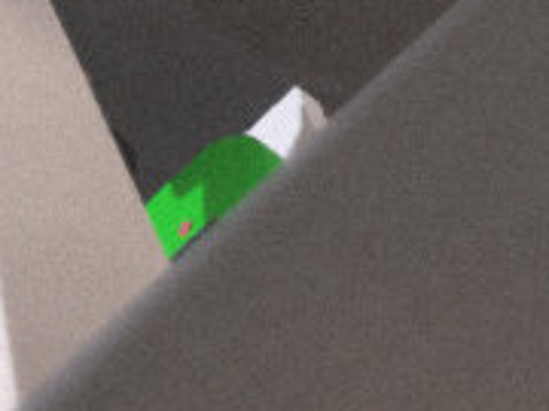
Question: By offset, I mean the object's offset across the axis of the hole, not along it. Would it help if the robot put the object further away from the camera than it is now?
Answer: No
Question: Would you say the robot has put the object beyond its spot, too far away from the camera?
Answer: Yes
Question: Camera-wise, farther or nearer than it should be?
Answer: Farther
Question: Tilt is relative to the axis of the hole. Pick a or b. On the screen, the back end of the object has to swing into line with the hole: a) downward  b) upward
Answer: a
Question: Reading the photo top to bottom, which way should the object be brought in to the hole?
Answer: Toward the bottom
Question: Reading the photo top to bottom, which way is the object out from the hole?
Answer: Toward the top
